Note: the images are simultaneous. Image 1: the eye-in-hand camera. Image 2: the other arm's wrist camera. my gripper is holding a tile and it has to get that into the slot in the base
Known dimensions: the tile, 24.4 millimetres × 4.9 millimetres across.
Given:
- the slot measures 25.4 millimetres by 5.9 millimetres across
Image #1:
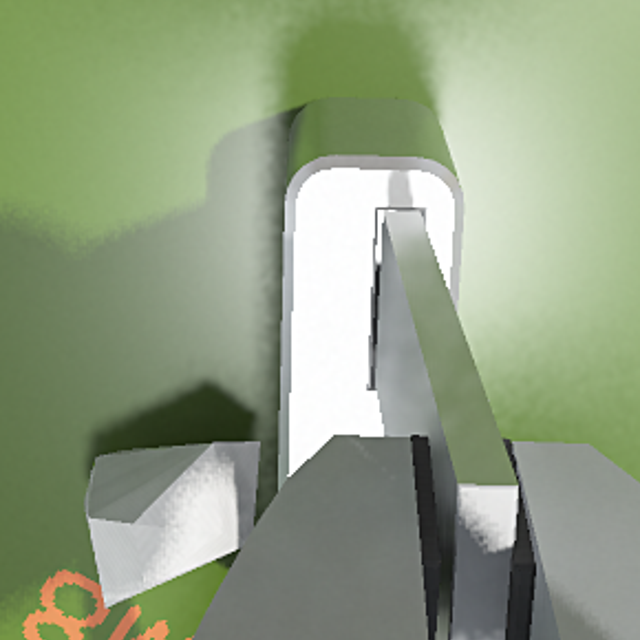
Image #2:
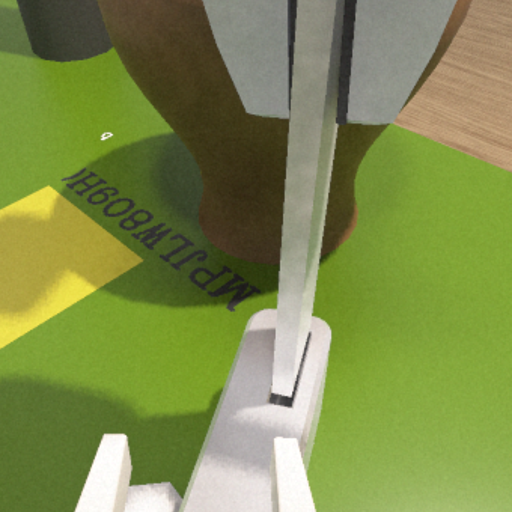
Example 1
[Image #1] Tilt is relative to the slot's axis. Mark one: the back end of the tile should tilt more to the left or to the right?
left
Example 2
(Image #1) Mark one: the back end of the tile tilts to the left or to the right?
right
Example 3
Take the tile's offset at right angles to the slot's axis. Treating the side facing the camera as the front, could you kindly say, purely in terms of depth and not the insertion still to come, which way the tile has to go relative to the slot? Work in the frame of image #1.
Toward the back
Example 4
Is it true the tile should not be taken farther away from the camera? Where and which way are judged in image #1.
No
